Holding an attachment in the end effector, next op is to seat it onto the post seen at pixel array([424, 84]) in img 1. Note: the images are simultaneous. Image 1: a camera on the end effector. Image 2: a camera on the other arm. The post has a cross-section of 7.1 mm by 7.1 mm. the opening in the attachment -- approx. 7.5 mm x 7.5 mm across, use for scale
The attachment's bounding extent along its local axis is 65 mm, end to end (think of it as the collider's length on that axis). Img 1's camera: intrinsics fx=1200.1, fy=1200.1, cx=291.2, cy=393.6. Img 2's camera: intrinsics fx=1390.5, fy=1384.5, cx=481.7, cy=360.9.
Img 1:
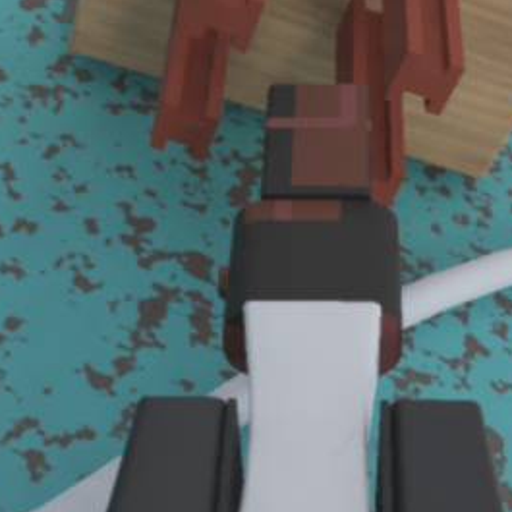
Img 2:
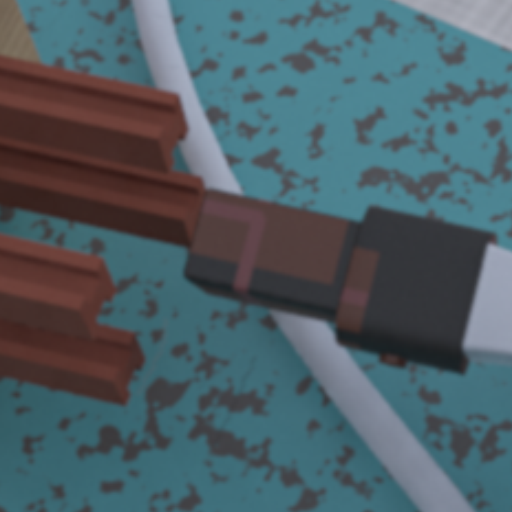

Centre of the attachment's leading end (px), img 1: (319, 124)
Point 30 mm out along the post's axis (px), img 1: (435, 262)
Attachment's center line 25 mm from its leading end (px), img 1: (314, 279)
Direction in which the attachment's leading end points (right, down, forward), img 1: [0.04, -0.76, 0.65]
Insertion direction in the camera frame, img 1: [0.04, -0.76, 0.65]
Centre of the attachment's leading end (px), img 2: (206, 242)
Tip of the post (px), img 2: (174, 134)
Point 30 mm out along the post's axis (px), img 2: (412, 186)
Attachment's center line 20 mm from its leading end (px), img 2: (366, 278)
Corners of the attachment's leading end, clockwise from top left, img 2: (206, 185), (230, 209), (207, 295), (180, 277)
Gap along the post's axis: 7 mm
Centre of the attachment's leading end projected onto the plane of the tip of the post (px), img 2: (148, 228)
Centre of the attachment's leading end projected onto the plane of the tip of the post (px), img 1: (320, 84)
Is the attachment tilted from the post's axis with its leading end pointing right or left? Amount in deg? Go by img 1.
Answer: 0°
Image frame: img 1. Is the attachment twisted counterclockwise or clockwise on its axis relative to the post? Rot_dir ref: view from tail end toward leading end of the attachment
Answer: Counterclockwise
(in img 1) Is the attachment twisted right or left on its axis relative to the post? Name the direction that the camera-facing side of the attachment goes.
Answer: Left
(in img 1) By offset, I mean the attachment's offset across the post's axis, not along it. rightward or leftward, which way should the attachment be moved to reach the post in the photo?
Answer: rightward
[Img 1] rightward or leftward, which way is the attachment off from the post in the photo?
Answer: leftward
